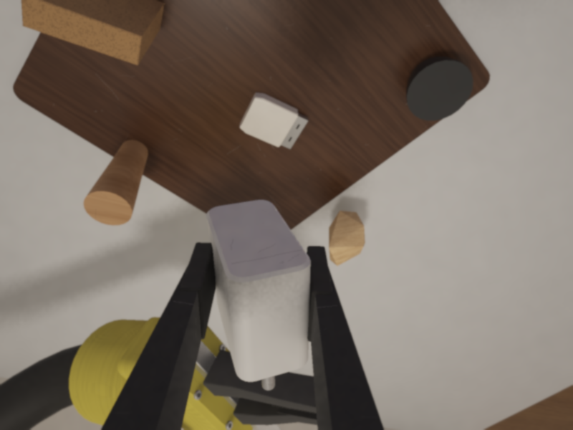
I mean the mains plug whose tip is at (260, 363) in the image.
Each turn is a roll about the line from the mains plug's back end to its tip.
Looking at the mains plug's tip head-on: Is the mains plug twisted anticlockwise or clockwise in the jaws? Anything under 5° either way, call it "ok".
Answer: clockwise
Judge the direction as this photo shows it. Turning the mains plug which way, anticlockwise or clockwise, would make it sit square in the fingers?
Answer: clockwise
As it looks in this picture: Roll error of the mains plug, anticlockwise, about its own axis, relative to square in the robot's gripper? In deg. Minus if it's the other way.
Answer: 17.9
